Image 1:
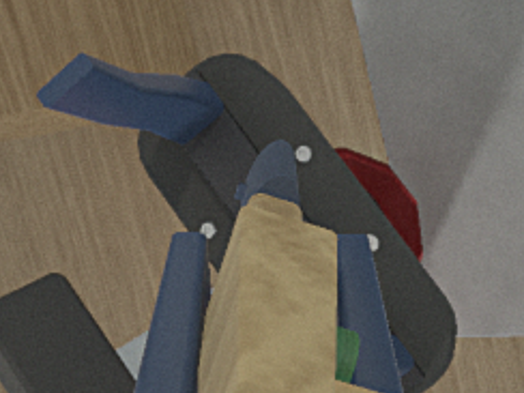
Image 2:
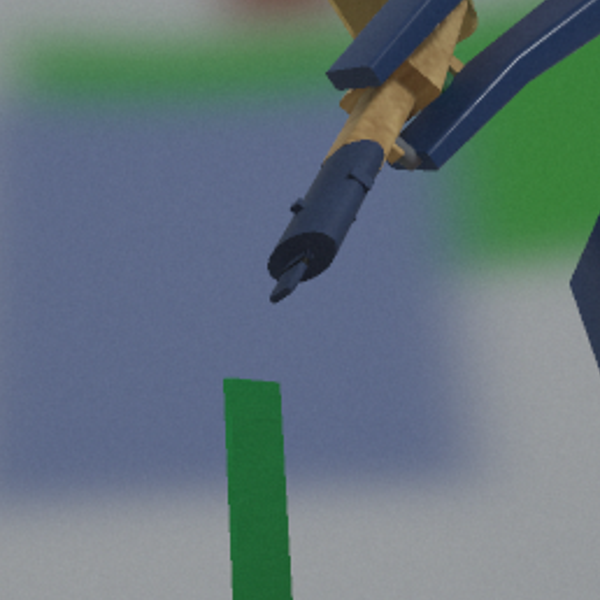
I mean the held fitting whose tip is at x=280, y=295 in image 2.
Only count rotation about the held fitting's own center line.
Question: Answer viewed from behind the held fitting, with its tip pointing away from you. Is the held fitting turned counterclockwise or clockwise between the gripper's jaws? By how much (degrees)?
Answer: Clockwise, 18°

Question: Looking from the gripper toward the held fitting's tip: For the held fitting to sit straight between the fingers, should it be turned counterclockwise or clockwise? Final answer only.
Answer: Counterclockwise

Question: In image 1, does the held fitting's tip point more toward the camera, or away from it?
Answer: Away

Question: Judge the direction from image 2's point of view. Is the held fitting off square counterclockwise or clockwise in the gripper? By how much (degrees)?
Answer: Counterclockwise, 18°

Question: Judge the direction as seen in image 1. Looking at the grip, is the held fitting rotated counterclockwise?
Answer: No
